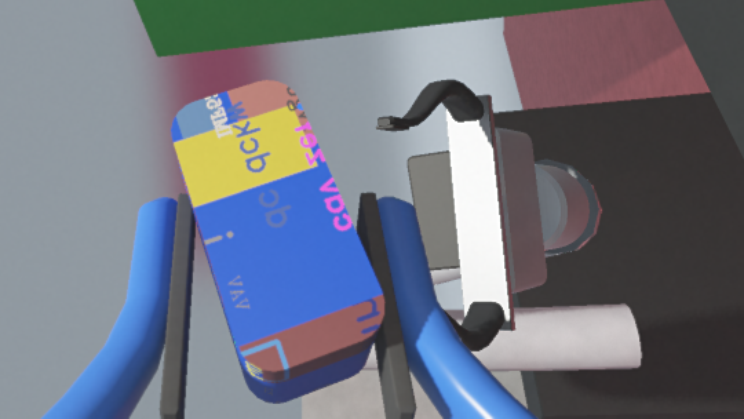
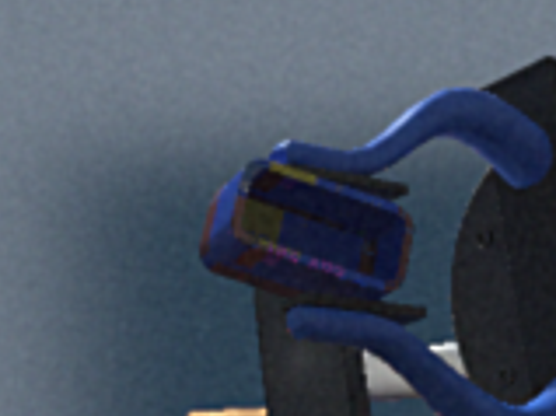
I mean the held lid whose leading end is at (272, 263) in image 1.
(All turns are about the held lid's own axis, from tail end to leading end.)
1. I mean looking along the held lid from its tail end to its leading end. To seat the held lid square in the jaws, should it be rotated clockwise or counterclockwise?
Clockwise

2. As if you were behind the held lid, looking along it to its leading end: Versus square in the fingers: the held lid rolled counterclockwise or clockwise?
Counterclockwise
